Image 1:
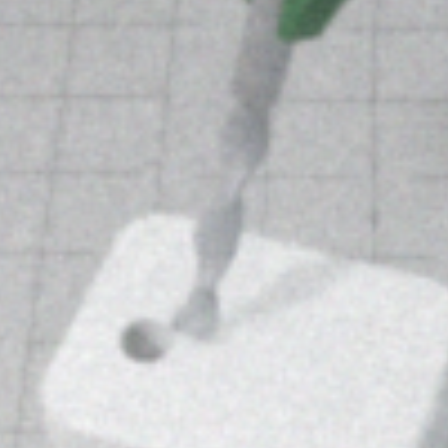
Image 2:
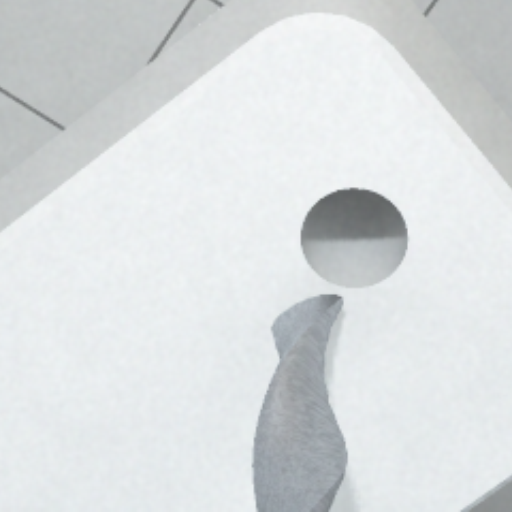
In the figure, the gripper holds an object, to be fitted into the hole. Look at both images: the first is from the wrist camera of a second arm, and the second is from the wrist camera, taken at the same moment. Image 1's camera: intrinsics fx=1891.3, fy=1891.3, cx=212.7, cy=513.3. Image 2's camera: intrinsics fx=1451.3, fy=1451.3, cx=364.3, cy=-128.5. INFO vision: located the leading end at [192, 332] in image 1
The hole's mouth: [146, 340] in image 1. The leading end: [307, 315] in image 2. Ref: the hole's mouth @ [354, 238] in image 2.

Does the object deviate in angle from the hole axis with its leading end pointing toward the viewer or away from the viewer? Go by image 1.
toward
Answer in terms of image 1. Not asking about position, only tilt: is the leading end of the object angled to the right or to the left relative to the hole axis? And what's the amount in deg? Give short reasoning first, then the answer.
Leading end at [192, 332]
50 mm back along its center line: [257, 83]
If it were straight, that would be at [174, 113]
The difference has a component of 86.9 px to the right
At about 6.87 px/mm, that's 86.9 / 6.87 = 12.6 mm
Its rear end leans asin(12.6 / 50) = 15° that way, so its leading end points to the left
Answer: left, 15 degrees
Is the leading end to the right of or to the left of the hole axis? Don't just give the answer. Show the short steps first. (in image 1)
Leading end at [192, 332], hole at [146, 340]
Gap along the axis ≈ 2.0 mm
Pushed straight in, it lands at [192, 340]
Its miss has a component of 45.7 px to the right
Scale that way ≈ 5.99 px/mm
Offset = 45.7 / 5.99 = 7.6 mm
Answer: right
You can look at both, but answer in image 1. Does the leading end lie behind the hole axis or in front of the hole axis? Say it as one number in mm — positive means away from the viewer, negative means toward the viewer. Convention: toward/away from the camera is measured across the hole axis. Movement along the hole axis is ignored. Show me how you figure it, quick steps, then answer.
Image 1: leading end at [192, 332], hole at [146, 340]
Image 2: leading end at [307, 315], hole at [354, 238]
Let g be the gap along the axis, d the offset away from image 1's camera, and s the offset to the right in image 1
s ≈ 7.6 mm
In image 1 it looks 0.4 mm out along the axis: 0.63 g + 0.78 d - 0.01 s = 0.4
In image 2 it looks -3.9 mm across the axis (right is positive): 0.92 d - 0.4 s = -3.9
Solving: g = 1.9 mm, d = -0.9 mm
Answer: -0.9
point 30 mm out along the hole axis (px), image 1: [132, 218]
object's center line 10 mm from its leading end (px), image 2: [302, 404]
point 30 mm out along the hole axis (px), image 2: [346, 430]
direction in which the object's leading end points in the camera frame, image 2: [0.00, -0.47, 0.88]
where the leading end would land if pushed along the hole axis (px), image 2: [308, 304]
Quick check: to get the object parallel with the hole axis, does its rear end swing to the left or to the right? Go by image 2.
left
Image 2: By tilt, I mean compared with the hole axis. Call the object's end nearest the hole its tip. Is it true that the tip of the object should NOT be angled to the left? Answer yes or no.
yes
